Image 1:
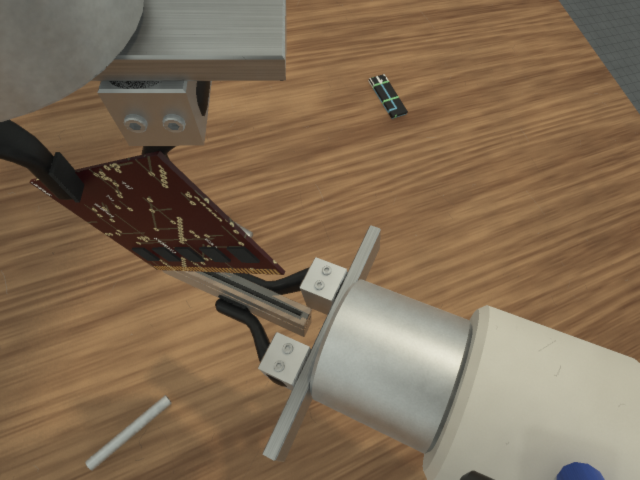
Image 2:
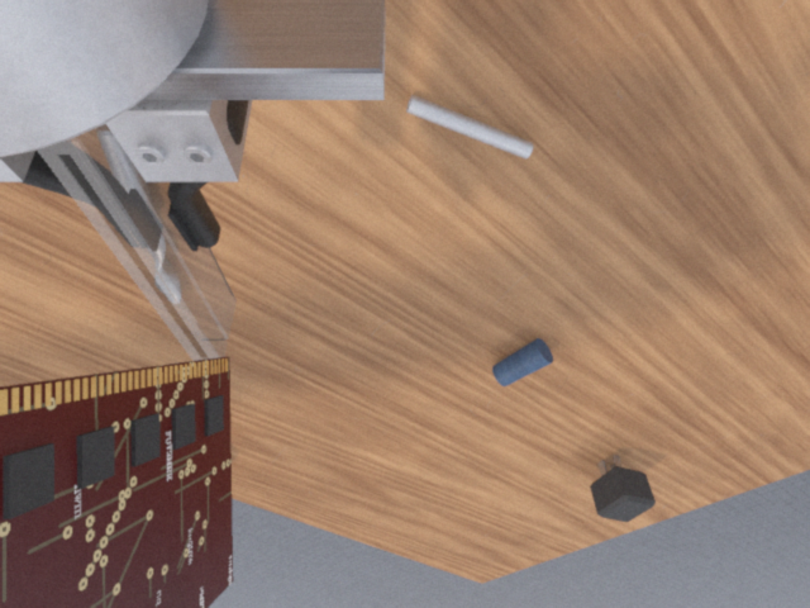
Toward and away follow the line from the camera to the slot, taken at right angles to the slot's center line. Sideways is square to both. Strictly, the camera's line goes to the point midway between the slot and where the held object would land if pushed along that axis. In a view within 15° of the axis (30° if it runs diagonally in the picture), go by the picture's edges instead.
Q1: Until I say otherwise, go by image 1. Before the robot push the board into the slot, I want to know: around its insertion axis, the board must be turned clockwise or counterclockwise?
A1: Clockwise
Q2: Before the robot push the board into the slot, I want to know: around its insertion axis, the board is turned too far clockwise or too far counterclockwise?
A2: Too far counterclockwise
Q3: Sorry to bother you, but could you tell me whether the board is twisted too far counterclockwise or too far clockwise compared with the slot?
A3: Counterclockwise
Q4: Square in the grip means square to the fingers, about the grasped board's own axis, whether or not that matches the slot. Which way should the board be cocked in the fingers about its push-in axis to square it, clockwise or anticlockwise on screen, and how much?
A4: anticlockwise, 22°
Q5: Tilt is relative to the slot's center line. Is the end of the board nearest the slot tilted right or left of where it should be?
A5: right
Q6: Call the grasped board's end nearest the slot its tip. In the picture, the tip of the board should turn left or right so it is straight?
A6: left
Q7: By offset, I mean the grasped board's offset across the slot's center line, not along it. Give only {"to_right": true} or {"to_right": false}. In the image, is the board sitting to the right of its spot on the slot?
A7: {"to_right": false}
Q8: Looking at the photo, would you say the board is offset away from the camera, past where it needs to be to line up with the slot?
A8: No
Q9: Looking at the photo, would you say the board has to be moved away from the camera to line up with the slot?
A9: Yes
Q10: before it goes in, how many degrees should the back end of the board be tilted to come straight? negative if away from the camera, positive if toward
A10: +26°
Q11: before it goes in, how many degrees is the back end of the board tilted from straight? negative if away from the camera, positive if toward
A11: -26°
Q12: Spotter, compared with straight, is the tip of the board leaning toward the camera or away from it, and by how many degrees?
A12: Toward the camera, 26°
